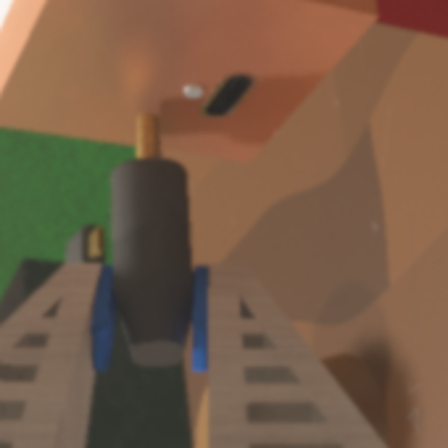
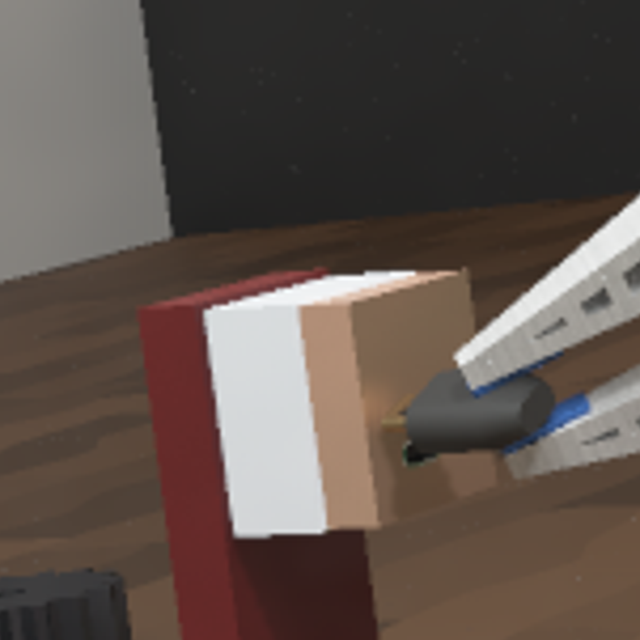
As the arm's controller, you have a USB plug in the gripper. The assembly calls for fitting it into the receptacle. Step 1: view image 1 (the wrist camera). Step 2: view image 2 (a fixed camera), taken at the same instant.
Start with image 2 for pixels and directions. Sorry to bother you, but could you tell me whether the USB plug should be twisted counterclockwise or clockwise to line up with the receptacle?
Clockwise
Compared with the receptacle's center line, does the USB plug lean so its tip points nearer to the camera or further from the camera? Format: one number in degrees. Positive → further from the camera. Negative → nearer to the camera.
3.5
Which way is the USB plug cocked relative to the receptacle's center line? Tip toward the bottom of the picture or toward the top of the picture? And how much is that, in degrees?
Up, 0.7°
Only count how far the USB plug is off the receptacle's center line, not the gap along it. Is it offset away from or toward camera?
Toward
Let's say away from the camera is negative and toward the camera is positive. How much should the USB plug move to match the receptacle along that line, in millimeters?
-8.0 mm
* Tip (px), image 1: (148, 128)
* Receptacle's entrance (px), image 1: (228, 96)
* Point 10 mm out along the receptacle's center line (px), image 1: (236, 174)
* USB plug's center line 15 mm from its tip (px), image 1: (153, 251)
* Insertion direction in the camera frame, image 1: [-0.08, -0.88, 0.47]
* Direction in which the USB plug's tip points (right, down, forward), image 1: [-0.06, -0.91, 0.42]
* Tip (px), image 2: (395, 413)
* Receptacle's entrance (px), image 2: (421, 451)
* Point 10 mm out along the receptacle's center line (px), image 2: (475, 448)
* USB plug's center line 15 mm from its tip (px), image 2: (474, 410)
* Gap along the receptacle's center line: 1.4 mm
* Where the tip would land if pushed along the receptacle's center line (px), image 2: (388, 413)
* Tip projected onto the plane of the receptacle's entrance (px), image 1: (148, 118)
